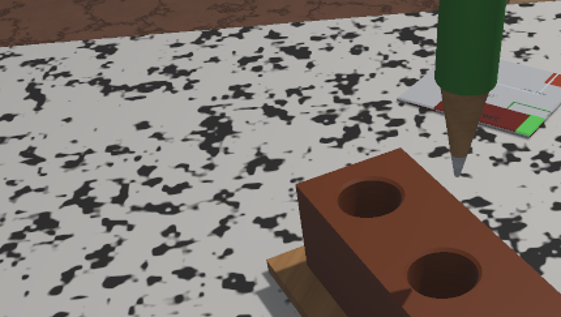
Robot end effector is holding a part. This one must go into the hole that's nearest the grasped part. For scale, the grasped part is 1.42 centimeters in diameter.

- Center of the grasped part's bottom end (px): (457, 175)
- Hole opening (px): (442, 272)
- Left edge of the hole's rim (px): (406, 272)
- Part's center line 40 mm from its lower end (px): (470, 31)
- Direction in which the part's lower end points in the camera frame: [-0.04, 0.72, 0.69]
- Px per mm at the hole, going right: 3.7
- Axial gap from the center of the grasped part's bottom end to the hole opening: 31.2 mm
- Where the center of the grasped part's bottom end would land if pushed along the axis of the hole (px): (457, 271)
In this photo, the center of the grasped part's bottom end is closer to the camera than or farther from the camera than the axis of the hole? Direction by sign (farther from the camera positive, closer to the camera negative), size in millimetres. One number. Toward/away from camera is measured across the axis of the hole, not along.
0.3
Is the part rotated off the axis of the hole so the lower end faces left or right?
Left
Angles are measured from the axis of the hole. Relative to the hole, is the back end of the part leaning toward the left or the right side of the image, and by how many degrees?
Toward the right side, 4 degrees
